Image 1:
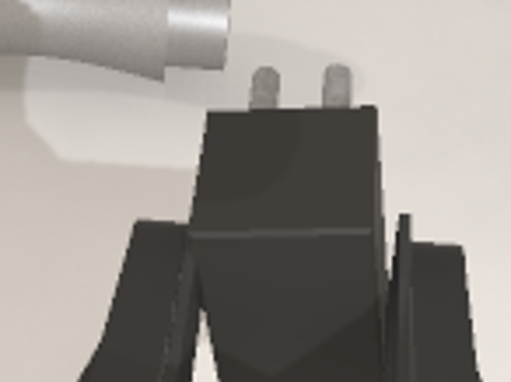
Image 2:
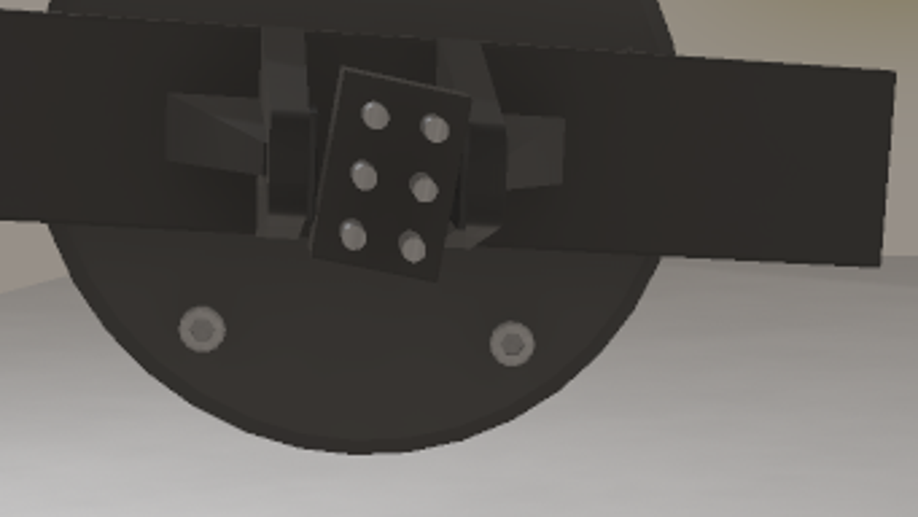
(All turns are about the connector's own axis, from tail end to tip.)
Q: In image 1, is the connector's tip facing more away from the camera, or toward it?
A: away
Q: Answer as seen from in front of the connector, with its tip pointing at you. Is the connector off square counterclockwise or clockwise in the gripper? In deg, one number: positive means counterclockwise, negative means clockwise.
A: -9
